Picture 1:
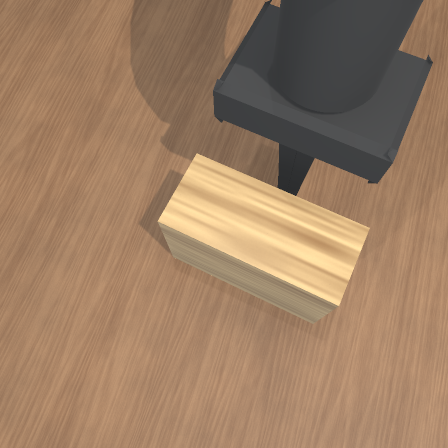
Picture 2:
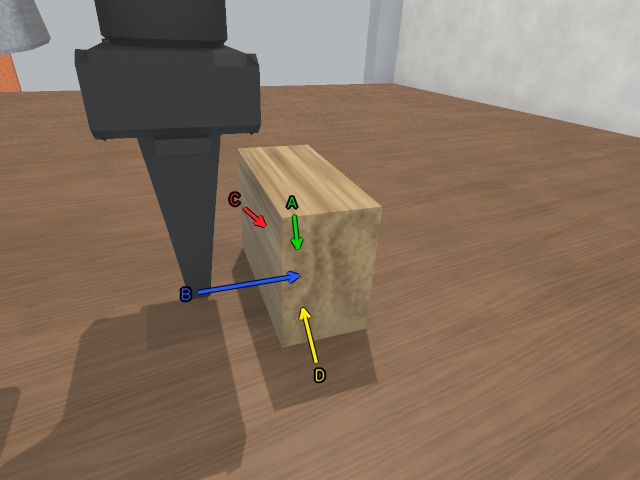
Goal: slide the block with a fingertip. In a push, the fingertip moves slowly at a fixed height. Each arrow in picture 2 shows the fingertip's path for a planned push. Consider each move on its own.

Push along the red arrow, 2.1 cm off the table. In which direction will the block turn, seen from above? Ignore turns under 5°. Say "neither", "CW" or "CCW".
neither

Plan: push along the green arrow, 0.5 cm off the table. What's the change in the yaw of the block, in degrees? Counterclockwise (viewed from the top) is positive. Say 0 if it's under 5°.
0
